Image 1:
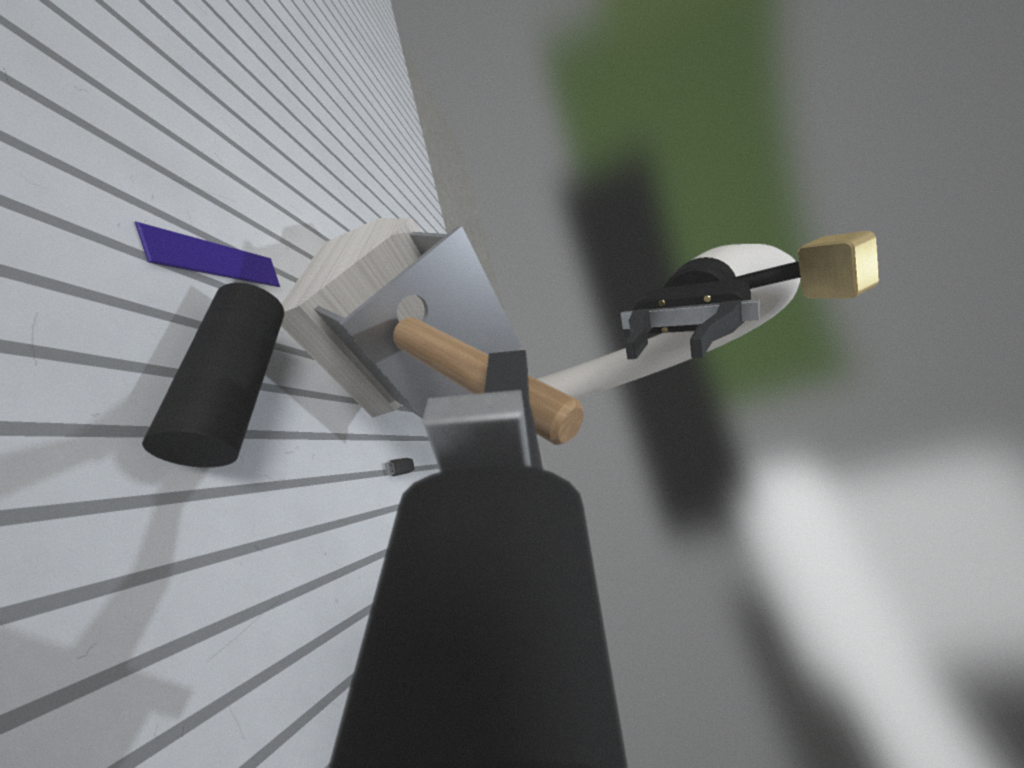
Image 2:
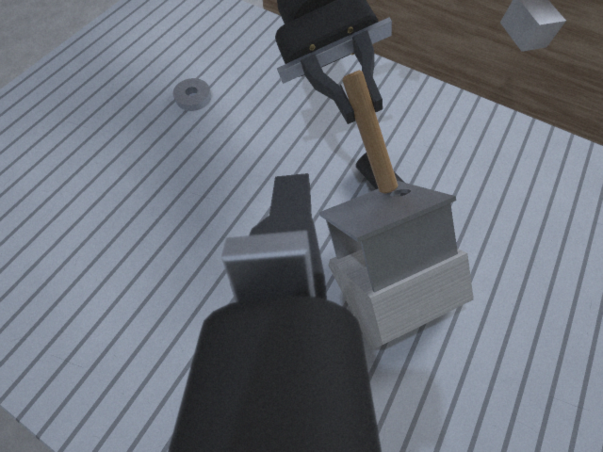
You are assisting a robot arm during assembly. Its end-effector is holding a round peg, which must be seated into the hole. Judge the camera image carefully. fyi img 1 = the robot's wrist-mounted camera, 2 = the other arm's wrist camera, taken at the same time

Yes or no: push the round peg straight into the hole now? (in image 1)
No. Swing the round peg's tail end 4 degrees up in the image and 4 degrees toward the camera, pivoting on its tip. Shift the round peg 1.02 cm up in the image and 0.08 cm away from the camera. Then guide it straight in.
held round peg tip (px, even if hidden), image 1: [406, 333]
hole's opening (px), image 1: [413, 312]
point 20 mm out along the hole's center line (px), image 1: [435, 320]
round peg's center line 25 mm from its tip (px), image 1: [437, 349]
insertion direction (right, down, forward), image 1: [-0.67, -0.29, 0.68]
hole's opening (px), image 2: [400, 192]
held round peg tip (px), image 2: [389, 190]
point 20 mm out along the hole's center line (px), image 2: [395, 170]
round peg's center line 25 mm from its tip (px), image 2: [380, 163]
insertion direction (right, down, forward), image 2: [0.29, 0.89, 0.35]
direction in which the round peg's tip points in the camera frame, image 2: [0.38, 0.86, 0.35]
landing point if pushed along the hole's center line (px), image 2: [389, 192]
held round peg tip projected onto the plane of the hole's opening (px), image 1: [404, 331]
